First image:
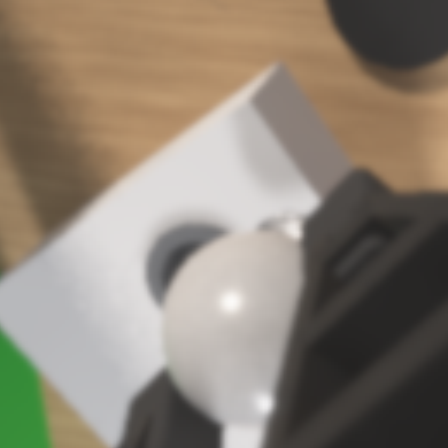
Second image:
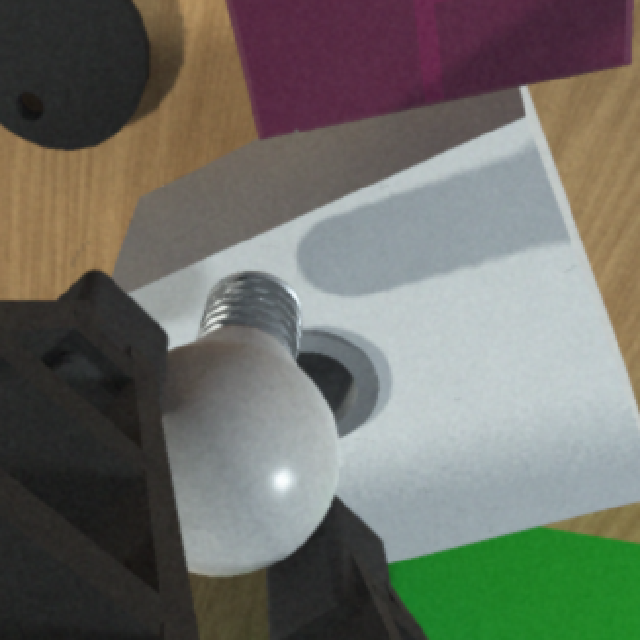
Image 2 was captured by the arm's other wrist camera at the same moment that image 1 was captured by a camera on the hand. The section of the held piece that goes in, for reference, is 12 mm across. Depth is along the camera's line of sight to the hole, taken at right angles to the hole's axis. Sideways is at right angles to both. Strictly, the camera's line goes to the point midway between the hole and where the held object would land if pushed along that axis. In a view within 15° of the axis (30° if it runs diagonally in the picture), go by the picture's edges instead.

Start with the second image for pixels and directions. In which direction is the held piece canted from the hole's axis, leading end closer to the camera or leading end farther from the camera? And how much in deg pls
Farther, 2 degrees
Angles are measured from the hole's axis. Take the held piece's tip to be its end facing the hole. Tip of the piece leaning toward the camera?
No
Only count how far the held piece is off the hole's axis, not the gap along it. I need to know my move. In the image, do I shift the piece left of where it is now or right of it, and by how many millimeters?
Right of it, 7.7 mm
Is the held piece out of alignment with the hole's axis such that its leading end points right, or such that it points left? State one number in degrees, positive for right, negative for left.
2
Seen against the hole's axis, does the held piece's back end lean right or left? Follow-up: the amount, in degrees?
Left, 2 degrees
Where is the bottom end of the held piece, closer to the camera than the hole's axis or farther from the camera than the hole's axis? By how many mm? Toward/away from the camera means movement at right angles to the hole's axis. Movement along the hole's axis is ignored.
Closer, 15.6 mm
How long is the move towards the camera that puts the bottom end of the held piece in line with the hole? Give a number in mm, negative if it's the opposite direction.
-15.6
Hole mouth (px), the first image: x=201, y=280
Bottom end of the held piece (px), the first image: x=289, y=249
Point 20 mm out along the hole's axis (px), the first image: x=164, y=342
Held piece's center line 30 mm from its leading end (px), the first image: x=255, y=345
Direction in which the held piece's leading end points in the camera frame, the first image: [0.18, -0.47, 0.86]
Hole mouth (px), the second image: x=306, y=391
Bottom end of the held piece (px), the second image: x=254, y=311
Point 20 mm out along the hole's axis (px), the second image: x=297, y=500
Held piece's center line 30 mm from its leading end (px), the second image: x=214, y=483
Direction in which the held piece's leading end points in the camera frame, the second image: [0.17, -0.68, 0.72]
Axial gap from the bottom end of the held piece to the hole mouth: 4.8 mm
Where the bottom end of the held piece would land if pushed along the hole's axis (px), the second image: x=258, y=288
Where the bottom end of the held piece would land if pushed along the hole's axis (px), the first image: x=294, y=236
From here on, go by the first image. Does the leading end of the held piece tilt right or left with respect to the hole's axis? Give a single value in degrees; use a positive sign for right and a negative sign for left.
-1
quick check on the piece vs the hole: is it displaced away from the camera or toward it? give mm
toward the camera, 14.3 mm
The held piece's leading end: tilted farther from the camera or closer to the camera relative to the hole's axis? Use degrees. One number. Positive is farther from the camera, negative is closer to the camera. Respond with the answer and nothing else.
3
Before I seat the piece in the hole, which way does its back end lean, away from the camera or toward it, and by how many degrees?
Toward the camera, by 3 degrees.
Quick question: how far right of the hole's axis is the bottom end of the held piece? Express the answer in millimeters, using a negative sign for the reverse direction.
9.9
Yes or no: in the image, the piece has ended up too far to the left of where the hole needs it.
No
